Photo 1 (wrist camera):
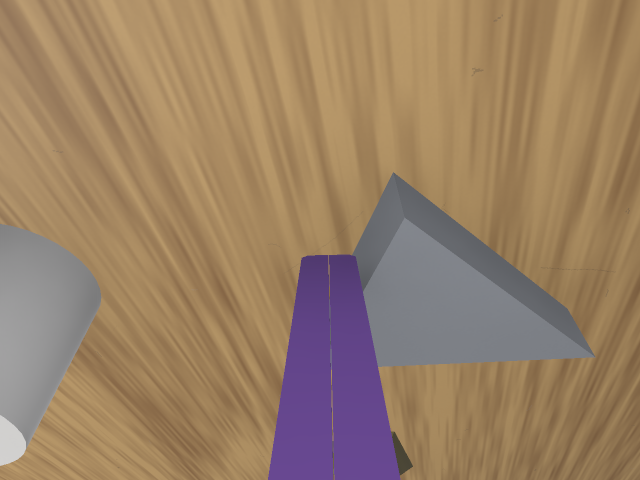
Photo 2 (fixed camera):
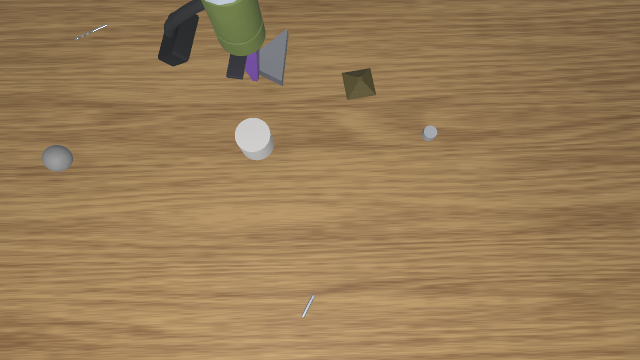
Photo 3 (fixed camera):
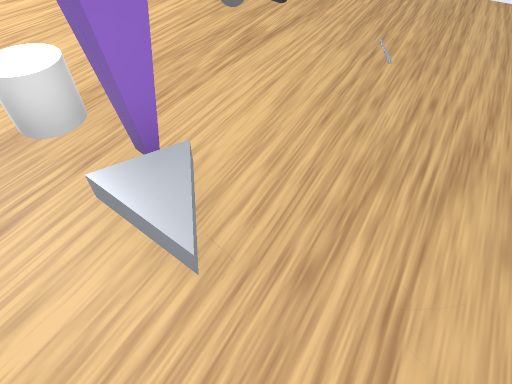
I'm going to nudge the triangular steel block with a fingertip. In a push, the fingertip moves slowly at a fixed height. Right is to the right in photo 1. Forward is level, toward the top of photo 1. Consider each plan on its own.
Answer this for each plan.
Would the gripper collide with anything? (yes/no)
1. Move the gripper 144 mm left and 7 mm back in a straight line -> yes
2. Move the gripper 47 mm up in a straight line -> no
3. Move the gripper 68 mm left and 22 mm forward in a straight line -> no
